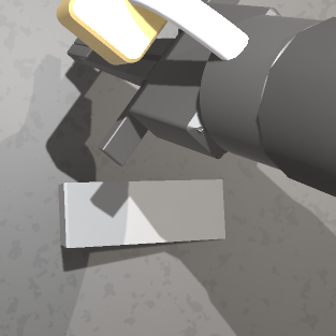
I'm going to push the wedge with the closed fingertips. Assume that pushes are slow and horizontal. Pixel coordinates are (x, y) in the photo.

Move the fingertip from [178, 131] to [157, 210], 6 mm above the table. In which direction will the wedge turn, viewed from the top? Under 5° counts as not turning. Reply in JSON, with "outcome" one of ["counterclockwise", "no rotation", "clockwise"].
{"outcome": "clockwise"}
